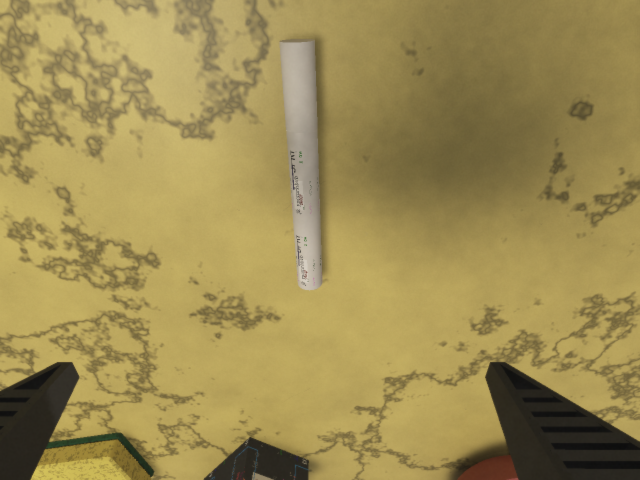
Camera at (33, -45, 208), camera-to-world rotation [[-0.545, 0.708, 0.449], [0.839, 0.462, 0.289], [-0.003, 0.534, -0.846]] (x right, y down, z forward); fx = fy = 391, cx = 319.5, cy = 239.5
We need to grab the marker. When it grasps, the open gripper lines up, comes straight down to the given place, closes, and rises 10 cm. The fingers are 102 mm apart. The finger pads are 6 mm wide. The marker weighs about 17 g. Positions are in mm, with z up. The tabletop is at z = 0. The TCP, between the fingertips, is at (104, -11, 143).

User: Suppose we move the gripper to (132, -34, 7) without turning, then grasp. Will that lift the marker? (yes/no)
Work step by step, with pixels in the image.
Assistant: Open fingertips: (149, 184) and (332, 183)
Their height above the table: 7 mm
Way in: clear.
The fingers overlap it by 9 mm from their tips.
Width at the pads: 16 mm
Once gripped, the pads press on it head-on.
Weight: about 17 g
Center of mass: (304, 181), 2 mm horizontally from the middle of where it's gripped
The pads can hold that.
Answer: yes

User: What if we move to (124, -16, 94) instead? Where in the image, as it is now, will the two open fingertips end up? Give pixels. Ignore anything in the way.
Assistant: (116, 288) and (390, 288)

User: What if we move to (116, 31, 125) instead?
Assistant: (223, 393) and (531, 393)
